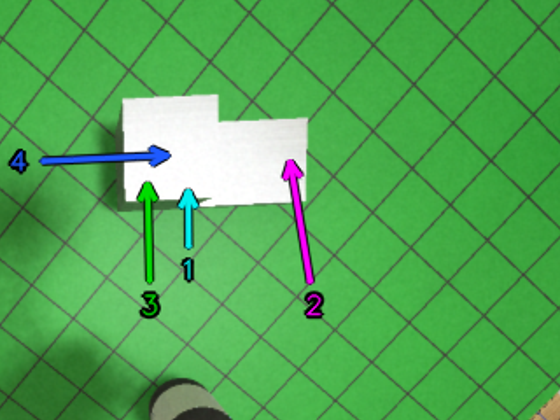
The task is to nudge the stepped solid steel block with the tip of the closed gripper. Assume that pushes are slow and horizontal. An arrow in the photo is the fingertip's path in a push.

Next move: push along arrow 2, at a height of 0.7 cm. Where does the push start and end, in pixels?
From (310, 281) to (290, 162)

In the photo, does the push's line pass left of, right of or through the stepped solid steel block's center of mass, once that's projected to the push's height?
Right of it

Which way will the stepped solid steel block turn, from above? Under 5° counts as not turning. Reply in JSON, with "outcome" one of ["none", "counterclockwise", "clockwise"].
{"outcome": "counterclockwise"}
